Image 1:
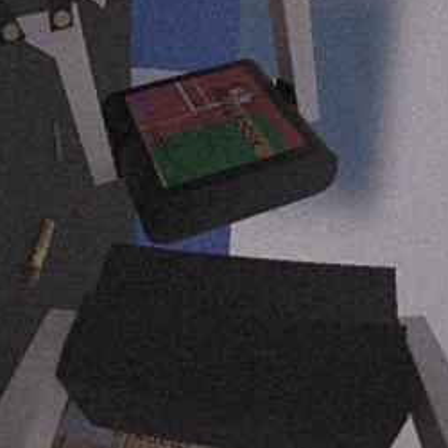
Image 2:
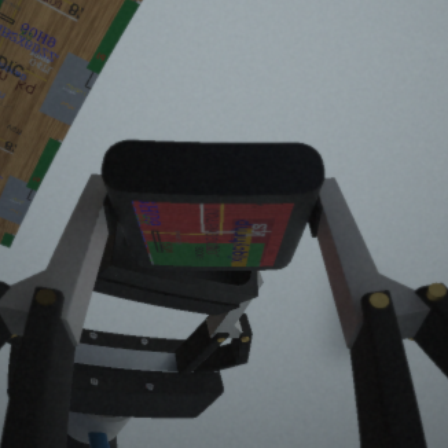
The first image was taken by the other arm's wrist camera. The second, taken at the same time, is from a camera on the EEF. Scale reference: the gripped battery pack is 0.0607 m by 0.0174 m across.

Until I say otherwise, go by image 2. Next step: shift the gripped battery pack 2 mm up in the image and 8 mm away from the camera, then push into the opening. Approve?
No. Tilt the gripped battery pack's tail end 20° down in the image and 25° away from the camera, pivoting on its leading end. Then make that move, and guide it straight in.
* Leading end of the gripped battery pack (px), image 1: (246, 198)
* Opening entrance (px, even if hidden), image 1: (251, 287)
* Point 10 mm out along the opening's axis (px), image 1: (256, 257)
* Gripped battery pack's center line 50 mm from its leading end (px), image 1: (190, 105)
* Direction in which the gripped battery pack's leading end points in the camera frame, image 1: [0.42, 0.56, -0.72]
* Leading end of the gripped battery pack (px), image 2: (212, 250)
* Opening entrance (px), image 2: (191, 255)
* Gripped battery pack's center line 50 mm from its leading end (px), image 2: (213, 182)
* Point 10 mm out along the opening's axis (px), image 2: (203, 249)
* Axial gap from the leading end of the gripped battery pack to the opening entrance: 26 mm
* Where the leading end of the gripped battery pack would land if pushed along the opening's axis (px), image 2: (181, 267)
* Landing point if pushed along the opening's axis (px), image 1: (232, 271)
